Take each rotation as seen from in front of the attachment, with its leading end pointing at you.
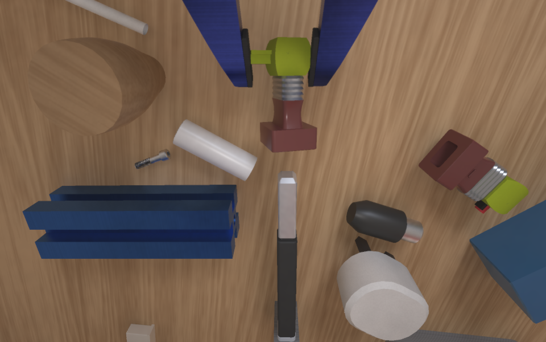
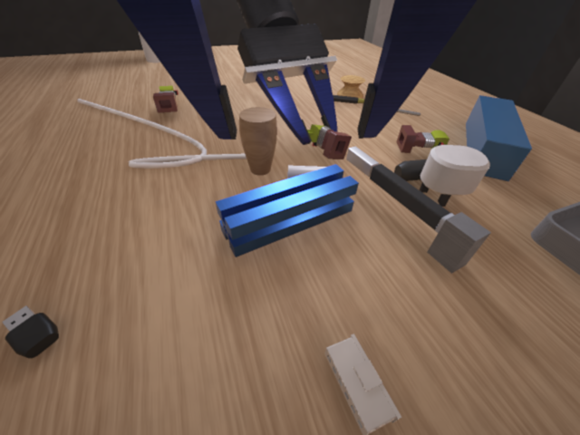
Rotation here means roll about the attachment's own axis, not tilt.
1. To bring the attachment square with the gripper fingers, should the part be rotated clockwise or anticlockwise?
anticlockwise
